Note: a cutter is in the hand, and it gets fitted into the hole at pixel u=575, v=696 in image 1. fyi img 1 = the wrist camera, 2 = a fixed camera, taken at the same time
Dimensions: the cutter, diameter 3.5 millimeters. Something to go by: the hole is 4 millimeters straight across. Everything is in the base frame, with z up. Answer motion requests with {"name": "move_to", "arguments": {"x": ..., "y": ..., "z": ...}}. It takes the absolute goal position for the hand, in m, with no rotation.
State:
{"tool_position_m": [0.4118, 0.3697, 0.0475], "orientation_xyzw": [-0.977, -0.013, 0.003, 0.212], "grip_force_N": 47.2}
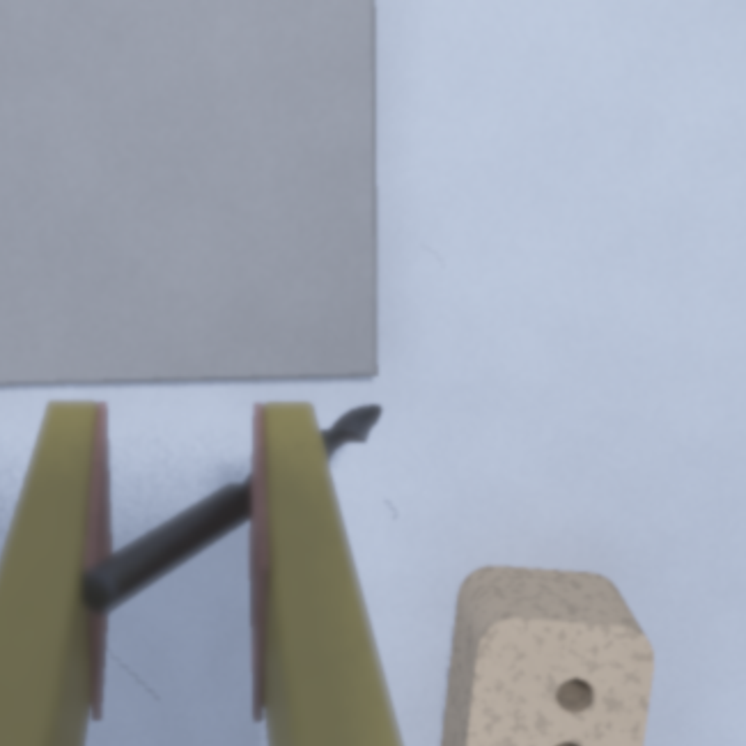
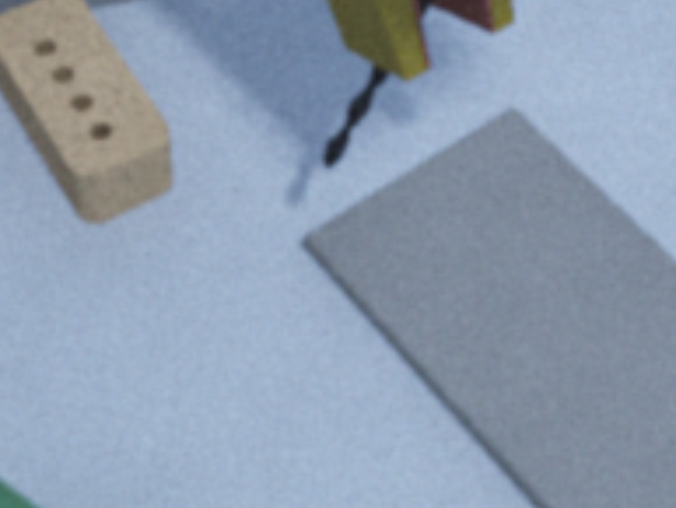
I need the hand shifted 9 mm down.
{"name": "move_to", "arguments": {"x": 0.4118, "y": 0.3697, "z": 0.0385}}
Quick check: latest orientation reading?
[-0.977, -0.013, 0.003, 0.212]
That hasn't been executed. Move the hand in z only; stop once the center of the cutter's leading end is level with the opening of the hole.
{"name": "move_to", "arguments": {"x": 0.4118, "y": 0.3697, "z": 0.0366}}
